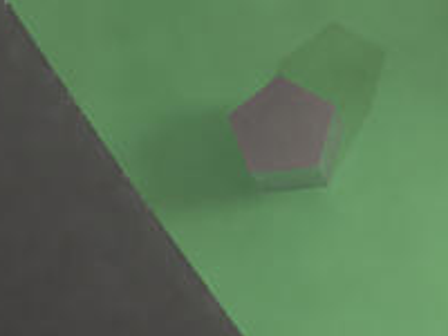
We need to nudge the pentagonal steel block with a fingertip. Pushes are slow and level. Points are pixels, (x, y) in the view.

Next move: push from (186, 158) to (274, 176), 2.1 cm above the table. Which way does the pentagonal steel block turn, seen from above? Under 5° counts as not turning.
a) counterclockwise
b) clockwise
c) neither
a
